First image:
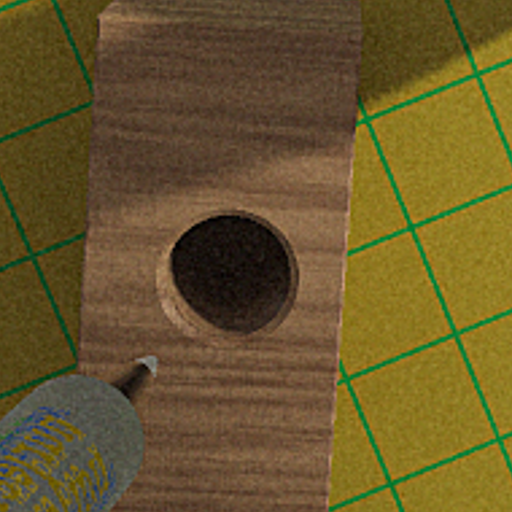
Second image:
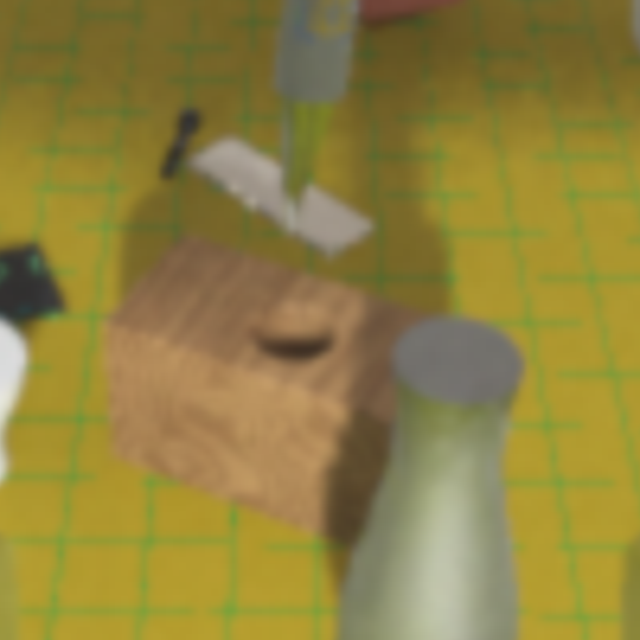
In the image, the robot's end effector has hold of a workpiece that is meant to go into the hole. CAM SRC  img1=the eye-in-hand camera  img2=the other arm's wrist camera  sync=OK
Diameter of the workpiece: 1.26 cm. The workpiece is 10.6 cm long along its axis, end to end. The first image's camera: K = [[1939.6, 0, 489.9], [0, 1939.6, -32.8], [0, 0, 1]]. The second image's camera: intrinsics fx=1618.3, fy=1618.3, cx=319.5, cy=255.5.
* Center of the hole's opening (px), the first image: (227, 278)
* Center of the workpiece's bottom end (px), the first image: (152, 361)
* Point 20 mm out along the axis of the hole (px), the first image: (217, 326)
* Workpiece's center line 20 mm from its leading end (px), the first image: (104, 412)
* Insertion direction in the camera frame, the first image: [-0.08, -0.10, 0.99]
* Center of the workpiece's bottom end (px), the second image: (288, 231)
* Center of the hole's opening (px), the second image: (294, 332)
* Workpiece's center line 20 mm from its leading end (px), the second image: (302, 136)
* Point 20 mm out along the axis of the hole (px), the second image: (297, 248)
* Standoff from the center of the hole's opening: 17.2 mm
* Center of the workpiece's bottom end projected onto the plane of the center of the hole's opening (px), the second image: (286, 302)
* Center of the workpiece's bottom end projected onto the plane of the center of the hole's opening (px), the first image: (166, 317)
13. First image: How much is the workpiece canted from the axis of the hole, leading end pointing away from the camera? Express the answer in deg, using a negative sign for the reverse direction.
+1
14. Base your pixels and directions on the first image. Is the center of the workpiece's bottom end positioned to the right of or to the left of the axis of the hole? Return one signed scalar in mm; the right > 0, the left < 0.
-5.7
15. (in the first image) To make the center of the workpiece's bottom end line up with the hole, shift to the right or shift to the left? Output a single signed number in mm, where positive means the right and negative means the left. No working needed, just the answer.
+5.7
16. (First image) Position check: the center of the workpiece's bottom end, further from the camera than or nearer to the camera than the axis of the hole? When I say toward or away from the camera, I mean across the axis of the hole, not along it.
Further
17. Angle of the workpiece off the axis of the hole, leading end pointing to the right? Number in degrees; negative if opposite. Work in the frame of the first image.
+8
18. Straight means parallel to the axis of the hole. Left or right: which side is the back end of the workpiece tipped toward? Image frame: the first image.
Left
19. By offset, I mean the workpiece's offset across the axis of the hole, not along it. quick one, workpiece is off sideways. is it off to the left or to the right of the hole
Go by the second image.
to the left
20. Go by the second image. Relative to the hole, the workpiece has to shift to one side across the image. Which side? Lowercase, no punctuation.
right
